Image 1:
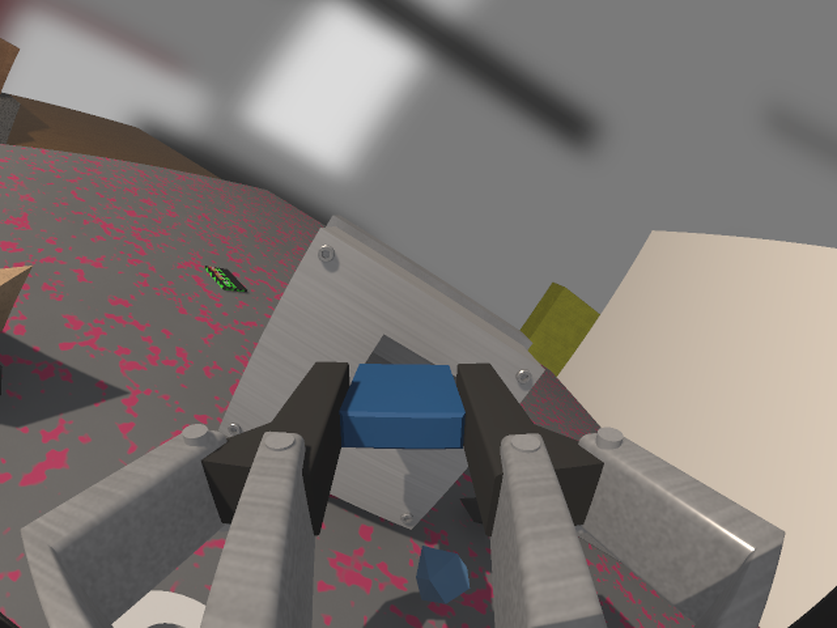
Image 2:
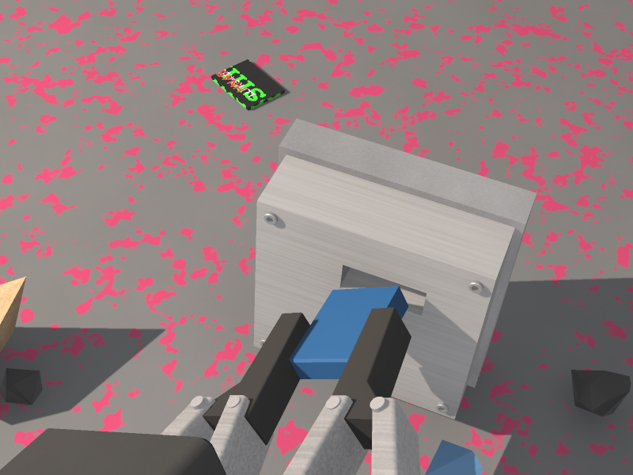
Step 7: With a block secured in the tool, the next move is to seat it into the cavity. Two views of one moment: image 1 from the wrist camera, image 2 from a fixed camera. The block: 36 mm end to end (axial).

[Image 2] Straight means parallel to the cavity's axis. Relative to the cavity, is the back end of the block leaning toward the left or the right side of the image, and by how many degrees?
Toward the left side, 3.8 degrees
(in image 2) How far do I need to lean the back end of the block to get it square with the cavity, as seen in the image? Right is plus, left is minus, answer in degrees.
3.8°
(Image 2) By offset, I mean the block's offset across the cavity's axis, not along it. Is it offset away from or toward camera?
Away
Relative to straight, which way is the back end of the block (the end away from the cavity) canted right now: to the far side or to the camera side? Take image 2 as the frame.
Camera side
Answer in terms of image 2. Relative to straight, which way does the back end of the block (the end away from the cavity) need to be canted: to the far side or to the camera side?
Far side
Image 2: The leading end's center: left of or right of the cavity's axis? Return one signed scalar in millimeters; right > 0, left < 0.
-2.6
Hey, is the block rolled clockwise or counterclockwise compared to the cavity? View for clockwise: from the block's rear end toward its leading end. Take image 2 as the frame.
counterclockwise
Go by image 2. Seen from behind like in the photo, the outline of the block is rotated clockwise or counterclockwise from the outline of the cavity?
counterclockwise
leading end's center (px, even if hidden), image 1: (404, 377)
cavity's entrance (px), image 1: (414, 374)
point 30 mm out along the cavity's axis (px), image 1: (419, 423)
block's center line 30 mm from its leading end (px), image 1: (402, 420)
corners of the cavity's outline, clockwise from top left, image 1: (383, 333), (465, 382), (443, 411), (363, 366)
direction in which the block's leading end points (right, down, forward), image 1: [-0.02, -0.17, 0.99]
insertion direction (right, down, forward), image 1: [-0.04, -0.24, 0.97]
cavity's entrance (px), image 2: (382, 290)
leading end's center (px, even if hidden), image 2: (370, 296)
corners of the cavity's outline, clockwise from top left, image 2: (342, 264), (426, 293), (421, 315), (340, 287)
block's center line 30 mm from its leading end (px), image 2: (335, 356)
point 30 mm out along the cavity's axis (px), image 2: (351, 355)
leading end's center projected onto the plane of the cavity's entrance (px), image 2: (373, 290)
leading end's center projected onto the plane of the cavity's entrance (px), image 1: (404, 374)
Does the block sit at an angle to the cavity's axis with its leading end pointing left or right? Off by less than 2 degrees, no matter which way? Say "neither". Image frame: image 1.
neither
